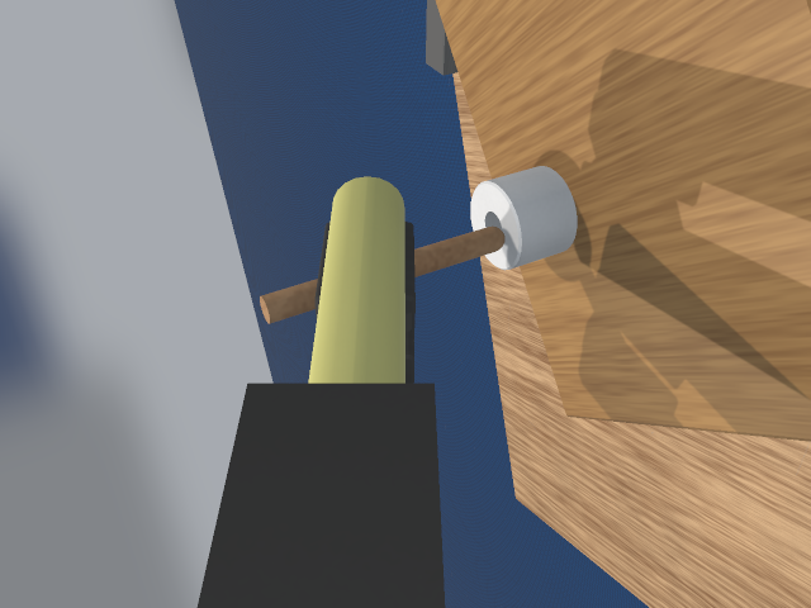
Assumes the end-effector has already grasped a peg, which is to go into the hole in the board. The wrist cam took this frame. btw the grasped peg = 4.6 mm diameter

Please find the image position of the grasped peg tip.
(502, 235)
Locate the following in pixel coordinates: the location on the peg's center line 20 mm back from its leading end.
(404, 266)
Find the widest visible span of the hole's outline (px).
31
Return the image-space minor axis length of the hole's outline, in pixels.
15
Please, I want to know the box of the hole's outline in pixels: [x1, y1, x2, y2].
[485, 211, 502, 241]
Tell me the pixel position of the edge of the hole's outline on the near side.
(500, 224)
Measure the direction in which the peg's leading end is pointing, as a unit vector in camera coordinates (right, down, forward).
[0.89, -0.29, 0.36]
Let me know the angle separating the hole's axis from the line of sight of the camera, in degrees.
61
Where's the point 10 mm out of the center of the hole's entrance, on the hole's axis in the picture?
(446, 241)
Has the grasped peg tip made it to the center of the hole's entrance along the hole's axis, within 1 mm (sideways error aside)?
Yes
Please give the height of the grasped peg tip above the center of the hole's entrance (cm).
0.0
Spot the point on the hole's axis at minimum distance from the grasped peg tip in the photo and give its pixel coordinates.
(492, 226)
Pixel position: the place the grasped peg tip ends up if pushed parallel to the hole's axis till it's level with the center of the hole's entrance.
(503, 235)
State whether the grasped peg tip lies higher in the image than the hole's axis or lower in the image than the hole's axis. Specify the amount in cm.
0.2 cm lower
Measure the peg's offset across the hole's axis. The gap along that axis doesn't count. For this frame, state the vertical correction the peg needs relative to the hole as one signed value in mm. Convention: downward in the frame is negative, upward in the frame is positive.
+2 mm
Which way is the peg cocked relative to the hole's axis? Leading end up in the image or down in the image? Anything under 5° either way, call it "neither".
neither
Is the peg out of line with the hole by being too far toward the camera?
Yes
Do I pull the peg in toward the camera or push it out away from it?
Push it out away from the camera, 3 mm.
